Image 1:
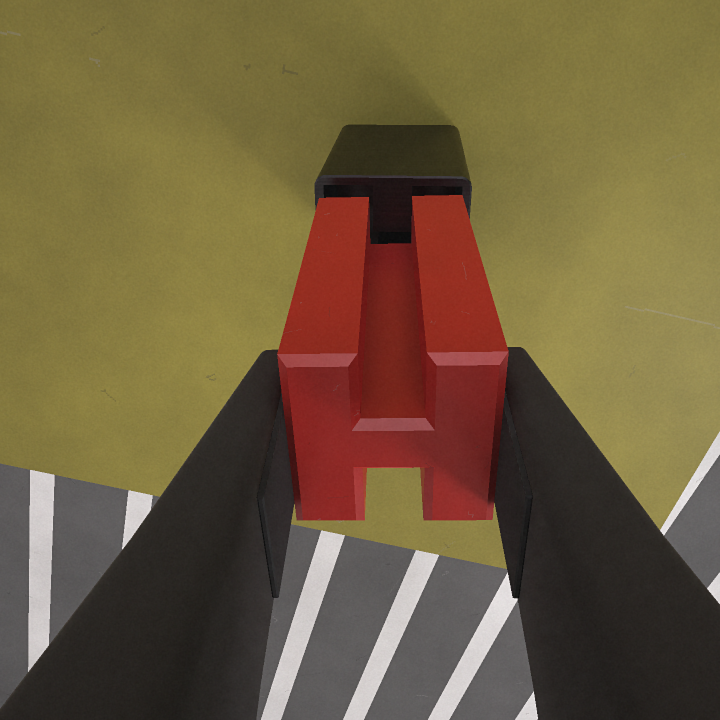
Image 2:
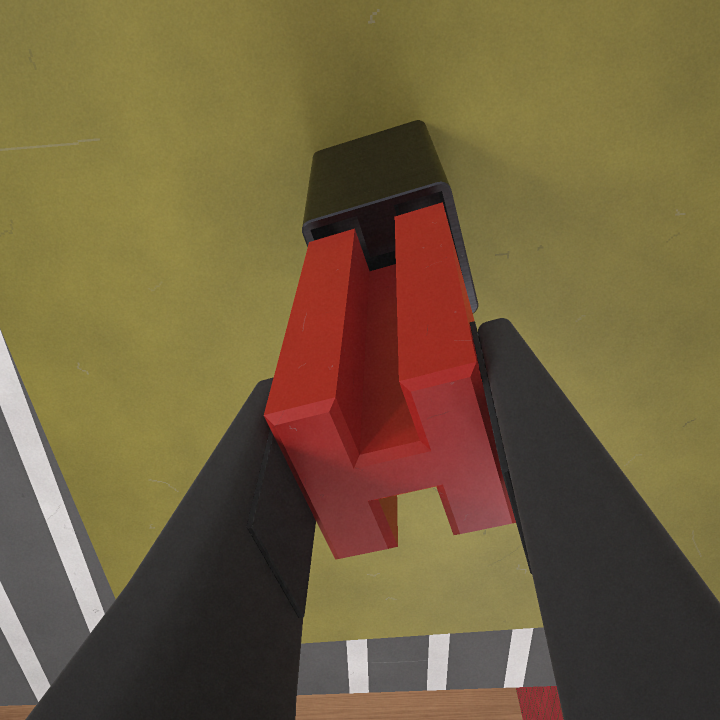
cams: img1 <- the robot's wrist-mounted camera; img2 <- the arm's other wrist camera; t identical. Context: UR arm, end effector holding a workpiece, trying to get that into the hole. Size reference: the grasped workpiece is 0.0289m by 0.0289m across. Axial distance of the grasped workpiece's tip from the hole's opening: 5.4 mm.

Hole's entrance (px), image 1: (391, 251)
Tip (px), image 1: (391, 260)
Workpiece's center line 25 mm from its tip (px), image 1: (391, 315)
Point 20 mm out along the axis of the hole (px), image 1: (387, 288)
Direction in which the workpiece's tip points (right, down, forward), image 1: [0.03, -0.53, 0.85]
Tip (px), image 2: (394, 281)
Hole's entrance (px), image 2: (393, 270)
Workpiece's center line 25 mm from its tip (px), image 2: (395, 338)
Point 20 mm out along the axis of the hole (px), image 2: (399, 313)
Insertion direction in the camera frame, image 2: [-0.02, -0.54, 0.84]
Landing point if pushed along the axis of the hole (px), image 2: (393, 270)
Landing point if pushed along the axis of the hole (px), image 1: (392, 251)

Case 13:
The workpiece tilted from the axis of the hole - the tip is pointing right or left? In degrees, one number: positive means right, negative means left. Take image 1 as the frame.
-3

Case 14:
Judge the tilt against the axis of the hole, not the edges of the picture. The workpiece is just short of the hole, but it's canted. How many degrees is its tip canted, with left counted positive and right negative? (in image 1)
+3°

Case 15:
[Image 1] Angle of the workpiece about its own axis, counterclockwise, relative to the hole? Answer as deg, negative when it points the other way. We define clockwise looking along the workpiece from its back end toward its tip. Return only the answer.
1

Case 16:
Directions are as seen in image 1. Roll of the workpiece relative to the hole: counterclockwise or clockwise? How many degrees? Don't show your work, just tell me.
Counterclockwise, 1°

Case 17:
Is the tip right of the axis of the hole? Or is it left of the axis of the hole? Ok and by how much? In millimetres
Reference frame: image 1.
Right, 0.1 mm

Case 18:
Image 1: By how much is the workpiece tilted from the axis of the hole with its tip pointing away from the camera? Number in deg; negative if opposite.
-2

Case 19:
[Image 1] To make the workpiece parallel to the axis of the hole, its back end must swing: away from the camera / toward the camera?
Toward
